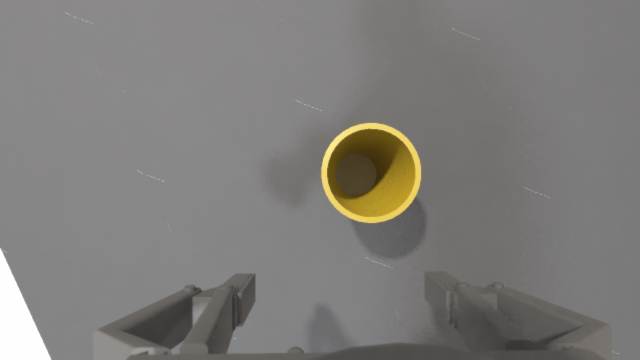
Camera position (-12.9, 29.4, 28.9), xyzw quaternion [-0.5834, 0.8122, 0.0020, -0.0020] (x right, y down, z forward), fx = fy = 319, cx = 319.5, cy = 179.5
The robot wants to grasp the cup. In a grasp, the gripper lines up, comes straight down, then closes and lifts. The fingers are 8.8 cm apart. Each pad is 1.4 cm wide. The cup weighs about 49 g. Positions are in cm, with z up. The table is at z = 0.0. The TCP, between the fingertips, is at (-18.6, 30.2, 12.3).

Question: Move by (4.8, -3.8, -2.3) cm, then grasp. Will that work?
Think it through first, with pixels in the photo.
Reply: Open fingertips: (297, 176) and (445, 174)
Their height above the table: 10.0 cm
Way in: clear.
Between the pads: nothing. They close 1.0 cm short of it.
Answer: No.

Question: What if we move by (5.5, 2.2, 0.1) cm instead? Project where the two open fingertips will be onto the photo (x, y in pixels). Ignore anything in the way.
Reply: (181, 199) and (351, 198)

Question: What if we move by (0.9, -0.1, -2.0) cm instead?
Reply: (258, 260) and (409, 258)

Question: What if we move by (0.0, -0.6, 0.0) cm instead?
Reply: (266, 283) and (434, 281)

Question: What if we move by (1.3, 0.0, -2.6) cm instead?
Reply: (257, 252) and (403, 251)
